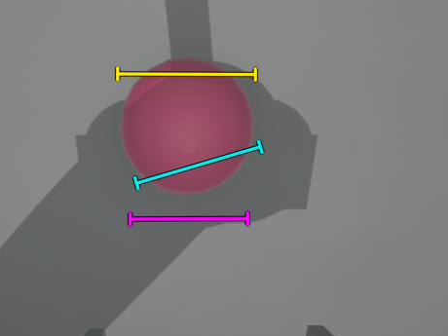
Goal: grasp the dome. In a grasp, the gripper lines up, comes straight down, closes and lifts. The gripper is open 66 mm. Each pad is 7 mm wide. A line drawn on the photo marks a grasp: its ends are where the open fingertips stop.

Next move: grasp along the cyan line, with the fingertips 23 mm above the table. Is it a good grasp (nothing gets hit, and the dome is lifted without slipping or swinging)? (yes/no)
no
